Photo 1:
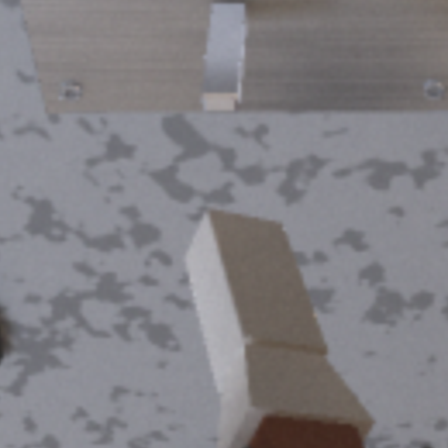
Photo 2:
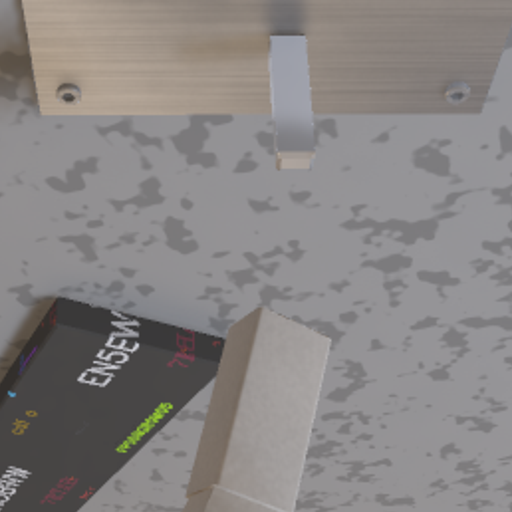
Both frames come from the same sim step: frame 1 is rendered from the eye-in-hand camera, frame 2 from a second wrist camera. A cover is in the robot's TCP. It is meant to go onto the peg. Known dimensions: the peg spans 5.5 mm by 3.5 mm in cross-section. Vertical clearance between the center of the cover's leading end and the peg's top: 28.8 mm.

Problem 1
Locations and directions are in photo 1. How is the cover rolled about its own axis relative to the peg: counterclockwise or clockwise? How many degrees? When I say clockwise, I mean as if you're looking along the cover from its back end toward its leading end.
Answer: 26° clockwise
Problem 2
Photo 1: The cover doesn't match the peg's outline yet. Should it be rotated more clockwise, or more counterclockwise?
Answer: It should be rotated more counterclockwise.
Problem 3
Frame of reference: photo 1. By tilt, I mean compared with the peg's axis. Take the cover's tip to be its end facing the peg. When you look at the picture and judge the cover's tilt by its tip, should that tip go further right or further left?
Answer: The tip should go further right.
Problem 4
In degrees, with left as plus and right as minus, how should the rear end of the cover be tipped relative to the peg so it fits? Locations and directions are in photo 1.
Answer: +13°
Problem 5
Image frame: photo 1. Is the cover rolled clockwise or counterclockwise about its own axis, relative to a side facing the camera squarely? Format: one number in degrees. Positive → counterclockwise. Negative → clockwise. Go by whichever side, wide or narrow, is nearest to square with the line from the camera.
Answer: -34
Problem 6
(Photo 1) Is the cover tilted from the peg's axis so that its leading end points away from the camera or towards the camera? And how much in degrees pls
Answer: 8° away
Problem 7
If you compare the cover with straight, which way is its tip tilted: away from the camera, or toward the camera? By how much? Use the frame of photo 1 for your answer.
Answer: Away from the camera, 8 degrees
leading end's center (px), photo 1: [233, 241]
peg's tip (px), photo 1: [220, 104]
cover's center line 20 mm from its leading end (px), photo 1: [264, 343]
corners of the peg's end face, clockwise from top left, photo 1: [201, 96], [236, 95], [238, 113], [203, 113]
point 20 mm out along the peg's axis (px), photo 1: [210, 195]
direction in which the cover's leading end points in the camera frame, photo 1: [-0.26, -0.62, 0.74]
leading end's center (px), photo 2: [279, 332]
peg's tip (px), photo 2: [295, 163]
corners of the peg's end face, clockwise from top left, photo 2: [278, 156], [315, 155], [312, 171], [276, 171]
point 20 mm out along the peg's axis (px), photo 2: [303, 277]
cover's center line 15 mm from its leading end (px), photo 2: [255, 434]
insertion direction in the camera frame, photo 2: [-0.01, -0.89, 0.45]
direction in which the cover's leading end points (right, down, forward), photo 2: [0.24, -0.91, 0.35]
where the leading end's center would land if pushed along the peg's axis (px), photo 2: [269, 163]
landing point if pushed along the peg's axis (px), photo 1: [244, 104]
